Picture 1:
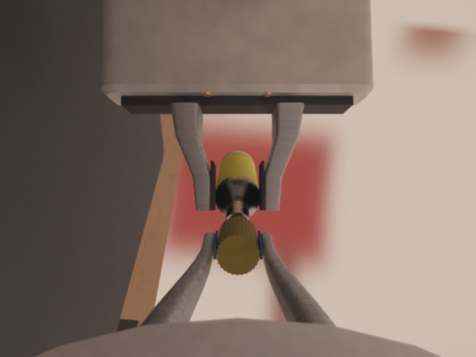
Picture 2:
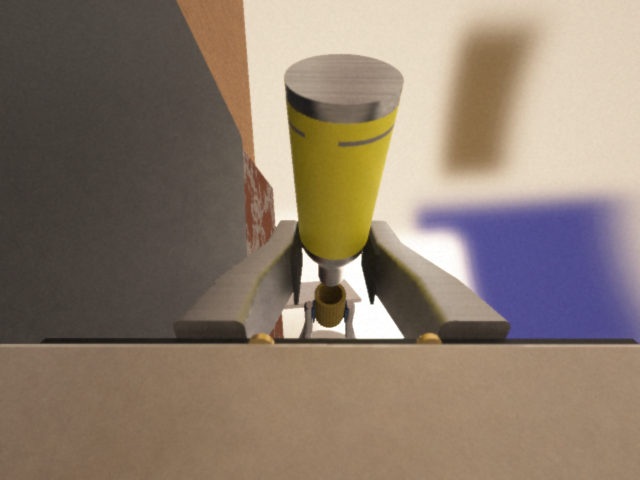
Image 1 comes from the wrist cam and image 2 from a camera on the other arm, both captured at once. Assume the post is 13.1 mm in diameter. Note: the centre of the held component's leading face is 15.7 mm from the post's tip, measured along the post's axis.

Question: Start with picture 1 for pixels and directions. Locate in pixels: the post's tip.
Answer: (237, 223)
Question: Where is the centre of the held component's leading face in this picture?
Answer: (238, 233)
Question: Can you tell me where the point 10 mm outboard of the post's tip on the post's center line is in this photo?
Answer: (237, 233)
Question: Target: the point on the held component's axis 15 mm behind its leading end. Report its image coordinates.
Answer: (238, 246)
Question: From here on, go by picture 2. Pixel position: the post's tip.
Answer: (330, 274)
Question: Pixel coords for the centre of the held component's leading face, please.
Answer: (330, 293)
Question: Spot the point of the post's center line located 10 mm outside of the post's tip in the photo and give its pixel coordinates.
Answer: (330, 284)
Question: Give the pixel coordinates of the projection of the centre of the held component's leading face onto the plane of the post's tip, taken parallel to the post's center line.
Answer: (331, 280)
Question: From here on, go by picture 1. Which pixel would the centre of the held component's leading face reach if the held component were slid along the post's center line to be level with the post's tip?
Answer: (237, 218)
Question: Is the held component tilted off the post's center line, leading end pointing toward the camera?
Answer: no
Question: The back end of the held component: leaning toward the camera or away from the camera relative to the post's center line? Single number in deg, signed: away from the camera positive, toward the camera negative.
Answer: -8
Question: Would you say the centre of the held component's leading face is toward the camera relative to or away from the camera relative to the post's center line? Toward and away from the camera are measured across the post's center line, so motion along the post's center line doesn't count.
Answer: toward
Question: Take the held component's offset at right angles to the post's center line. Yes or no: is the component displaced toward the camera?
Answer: Yes
